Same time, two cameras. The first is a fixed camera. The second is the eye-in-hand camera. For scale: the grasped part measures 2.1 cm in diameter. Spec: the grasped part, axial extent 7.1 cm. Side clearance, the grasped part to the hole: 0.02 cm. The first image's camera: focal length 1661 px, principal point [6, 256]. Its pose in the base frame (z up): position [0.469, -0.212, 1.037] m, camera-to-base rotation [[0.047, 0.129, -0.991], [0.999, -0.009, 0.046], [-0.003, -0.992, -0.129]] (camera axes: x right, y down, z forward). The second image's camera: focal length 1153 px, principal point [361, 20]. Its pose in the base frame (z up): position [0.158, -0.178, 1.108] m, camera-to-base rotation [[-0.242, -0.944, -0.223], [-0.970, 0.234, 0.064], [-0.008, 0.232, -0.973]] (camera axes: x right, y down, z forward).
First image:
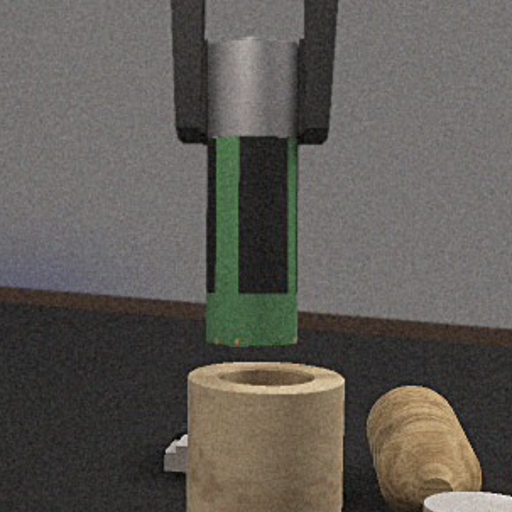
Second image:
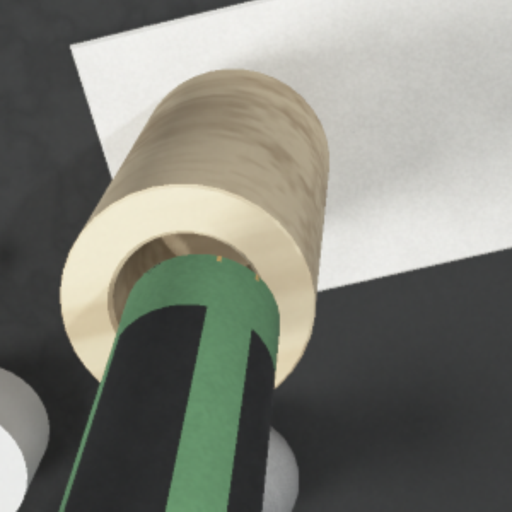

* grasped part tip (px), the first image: [251, 343]
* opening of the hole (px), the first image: [265, 376]
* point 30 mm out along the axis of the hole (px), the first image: [268, 249]
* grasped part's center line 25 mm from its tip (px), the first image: [251, 236]
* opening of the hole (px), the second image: [187, 304]
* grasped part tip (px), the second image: [202, 320]
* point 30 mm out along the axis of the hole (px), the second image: [147, 426]
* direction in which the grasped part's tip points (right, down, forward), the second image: [-0.01, -0.34, 0.94]
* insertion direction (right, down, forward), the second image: [0.01, -0.23, 0.97]
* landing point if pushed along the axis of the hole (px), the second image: [210, 292]
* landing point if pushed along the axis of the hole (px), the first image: [250, 377]

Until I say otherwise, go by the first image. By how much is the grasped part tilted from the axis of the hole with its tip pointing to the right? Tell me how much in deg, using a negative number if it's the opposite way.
1

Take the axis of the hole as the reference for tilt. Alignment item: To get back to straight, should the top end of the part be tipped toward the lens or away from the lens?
The top end should be tipped 6° toward the lens.

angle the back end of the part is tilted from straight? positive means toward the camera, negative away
-6°

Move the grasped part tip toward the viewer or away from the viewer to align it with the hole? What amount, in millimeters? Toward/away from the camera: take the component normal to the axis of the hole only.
away, 2 mm

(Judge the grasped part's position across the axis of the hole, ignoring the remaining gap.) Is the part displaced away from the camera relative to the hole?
No

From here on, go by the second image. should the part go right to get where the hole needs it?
no

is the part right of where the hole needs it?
yes
